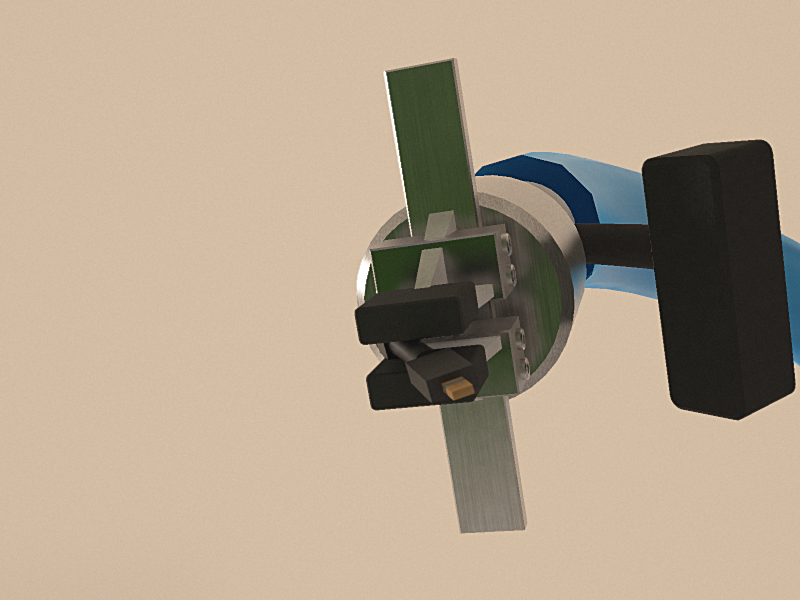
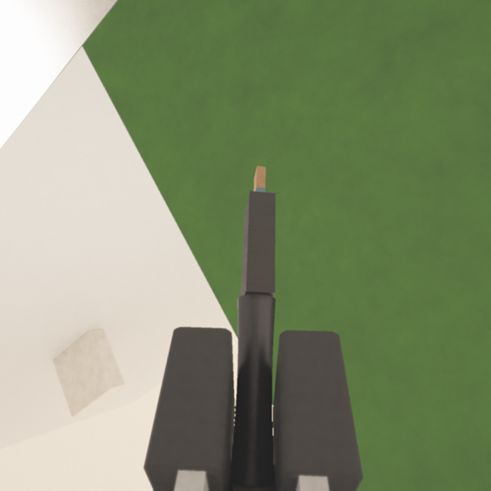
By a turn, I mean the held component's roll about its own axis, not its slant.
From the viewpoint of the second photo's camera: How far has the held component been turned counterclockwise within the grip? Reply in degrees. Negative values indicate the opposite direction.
-7

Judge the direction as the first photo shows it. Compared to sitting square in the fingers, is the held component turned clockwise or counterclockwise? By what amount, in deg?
counterclockwise, 7°

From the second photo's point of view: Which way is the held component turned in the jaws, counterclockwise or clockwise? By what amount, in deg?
clockwise, 7°
